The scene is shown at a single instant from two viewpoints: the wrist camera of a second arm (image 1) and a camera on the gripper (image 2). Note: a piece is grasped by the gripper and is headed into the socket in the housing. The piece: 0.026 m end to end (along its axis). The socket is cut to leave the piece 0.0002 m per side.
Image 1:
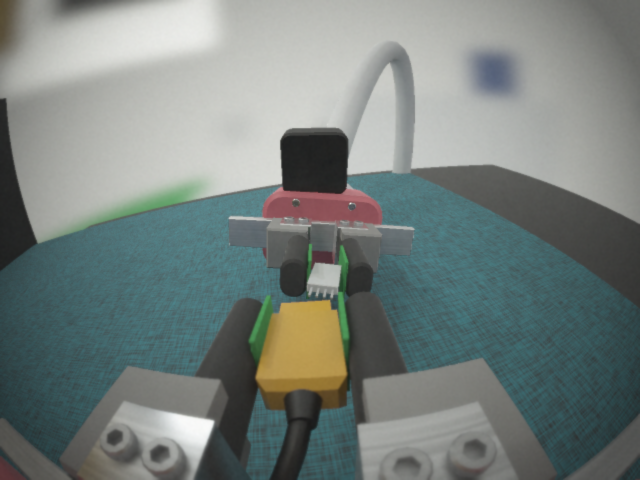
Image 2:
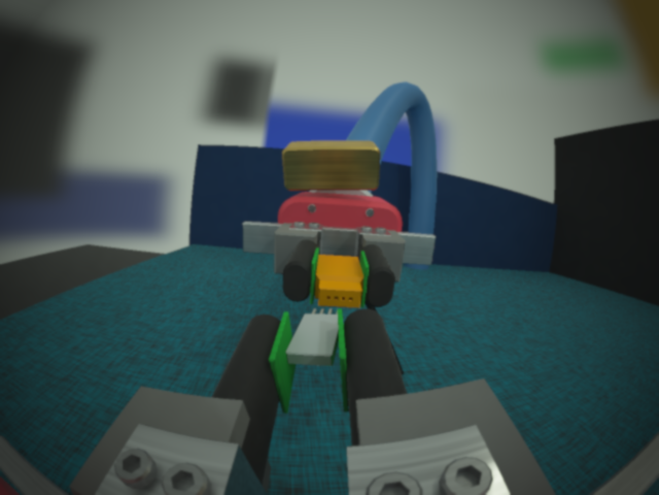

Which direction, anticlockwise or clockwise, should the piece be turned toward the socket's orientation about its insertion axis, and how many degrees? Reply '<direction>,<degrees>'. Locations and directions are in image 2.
clockwise,8
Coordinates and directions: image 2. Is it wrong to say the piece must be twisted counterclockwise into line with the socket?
Yes
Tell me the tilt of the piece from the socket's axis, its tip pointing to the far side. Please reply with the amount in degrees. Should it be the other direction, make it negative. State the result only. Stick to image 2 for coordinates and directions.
1
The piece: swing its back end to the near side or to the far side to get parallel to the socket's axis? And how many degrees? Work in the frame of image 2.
Far side, 1 deg
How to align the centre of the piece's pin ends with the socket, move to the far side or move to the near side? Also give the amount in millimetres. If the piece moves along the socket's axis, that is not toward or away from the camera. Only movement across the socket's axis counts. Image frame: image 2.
0 mm
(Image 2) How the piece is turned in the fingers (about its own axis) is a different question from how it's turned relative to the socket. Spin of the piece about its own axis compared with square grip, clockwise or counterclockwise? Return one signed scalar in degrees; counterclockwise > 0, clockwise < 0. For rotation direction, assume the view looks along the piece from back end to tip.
0
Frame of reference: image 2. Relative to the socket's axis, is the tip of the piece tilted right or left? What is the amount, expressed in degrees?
Right, 9 deg
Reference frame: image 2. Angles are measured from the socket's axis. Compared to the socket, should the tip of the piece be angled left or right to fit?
Left.
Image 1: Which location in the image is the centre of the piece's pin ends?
(320, 297)
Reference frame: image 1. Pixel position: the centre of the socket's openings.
(306, 311)
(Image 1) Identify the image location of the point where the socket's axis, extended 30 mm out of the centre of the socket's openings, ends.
(308, 272)
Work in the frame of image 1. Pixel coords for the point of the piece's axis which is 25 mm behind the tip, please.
(327, 268)
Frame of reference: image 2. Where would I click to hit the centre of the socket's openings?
(339, 298)
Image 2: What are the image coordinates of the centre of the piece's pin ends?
(326, 309)
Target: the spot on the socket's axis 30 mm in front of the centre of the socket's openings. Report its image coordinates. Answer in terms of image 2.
(343, 351)
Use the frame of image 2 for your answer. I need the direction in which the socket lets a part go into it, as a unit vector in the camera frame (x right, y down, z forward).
[0.00, -0.27, 0.96]
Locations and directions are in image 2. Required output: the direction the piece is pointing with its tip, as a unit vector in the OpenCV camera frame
[0.16, -0.26, 0.95]
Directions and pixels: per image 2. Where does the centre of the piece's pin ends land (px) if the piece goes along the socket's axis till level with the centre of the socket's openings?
(327, 298)
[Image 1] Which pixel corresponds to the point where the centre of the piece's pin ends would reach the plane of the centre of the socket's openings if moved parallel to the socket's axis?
(320, 310)
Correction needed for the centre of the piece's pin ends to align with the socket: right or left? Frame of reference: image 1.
Left
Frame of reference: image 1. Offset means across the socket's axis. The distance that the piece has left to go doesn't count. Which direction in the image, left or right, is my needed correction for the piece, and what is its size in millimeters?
Left, 4 mm
